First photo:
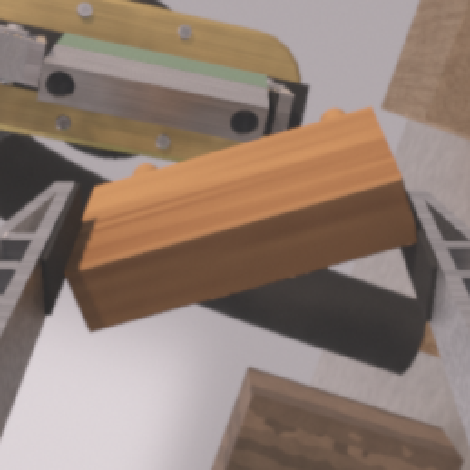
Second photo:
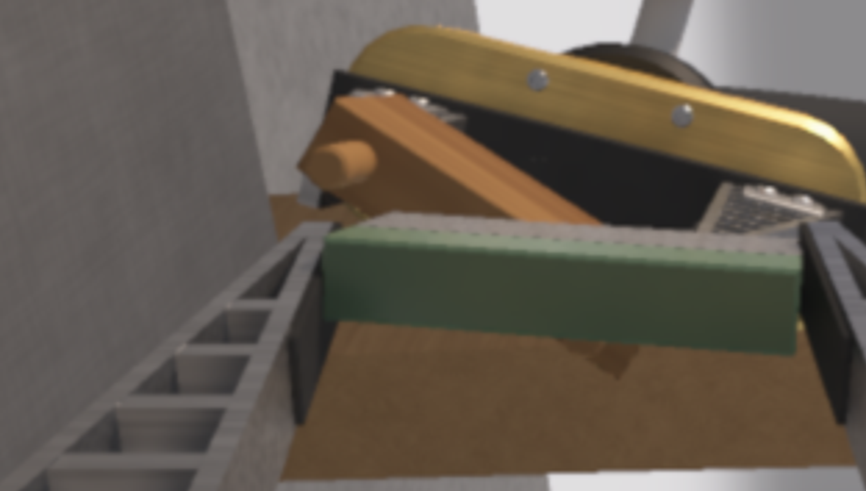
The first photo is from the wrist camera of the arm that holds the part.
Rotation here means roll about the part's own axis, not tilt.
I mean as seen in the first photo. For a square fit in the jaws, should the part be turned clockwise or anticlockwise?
clockwise
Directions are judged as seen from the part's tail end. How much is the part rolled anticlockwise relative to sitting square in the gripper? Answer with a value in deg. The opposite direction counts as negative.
18
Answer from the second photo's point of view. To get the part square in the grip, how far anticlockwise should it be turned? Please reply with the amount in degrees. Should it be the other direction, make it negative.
18
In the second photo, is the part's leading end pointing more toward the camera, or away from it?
toward
